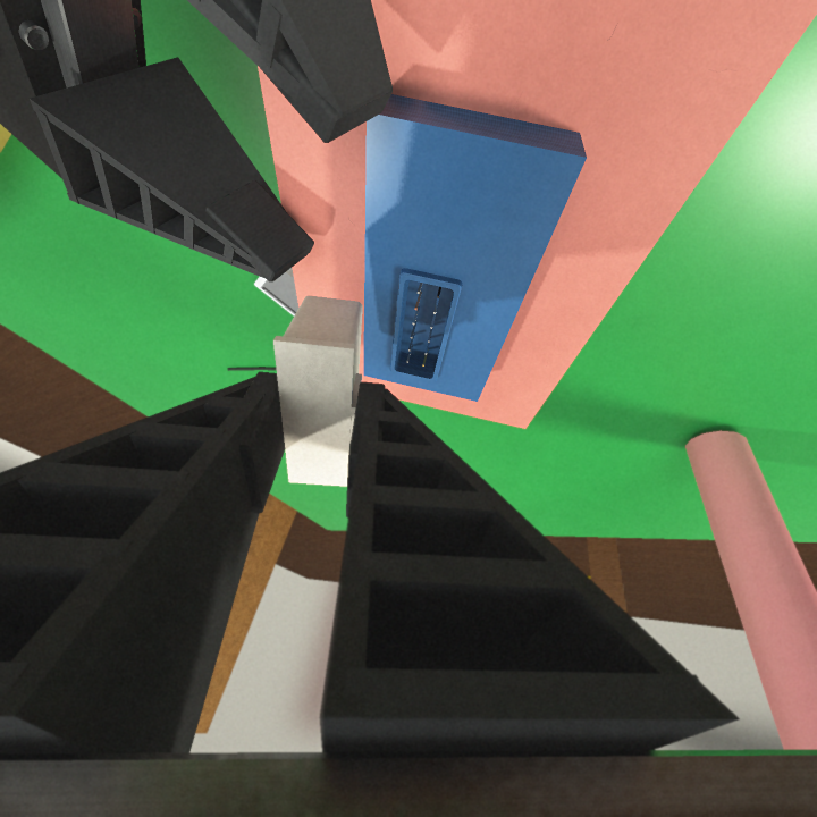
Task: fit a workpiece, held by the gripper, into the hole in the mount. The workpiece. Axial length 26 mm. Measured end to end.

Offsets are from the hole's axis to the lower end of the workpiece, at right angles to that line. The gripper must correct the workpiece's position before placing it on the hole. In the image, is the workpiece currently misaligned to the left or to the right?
To the left
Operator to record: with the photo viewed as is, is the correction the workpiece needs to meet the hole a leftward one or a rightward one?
Rightward
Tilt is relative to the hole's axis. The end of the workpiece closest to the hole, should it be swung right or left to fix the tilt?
It should be swung right.
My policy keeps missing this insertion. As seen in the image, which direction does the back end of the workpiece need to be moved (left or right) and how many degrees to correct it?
Left, 7 degrees
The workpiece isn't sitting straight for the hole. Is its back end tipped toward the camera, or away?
Toward
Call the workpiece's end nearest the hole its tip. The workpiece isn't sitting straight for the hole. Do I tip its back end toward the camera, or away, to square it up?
Away
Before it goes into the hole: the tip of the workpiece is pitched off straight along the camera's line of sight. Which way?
Away from the lens
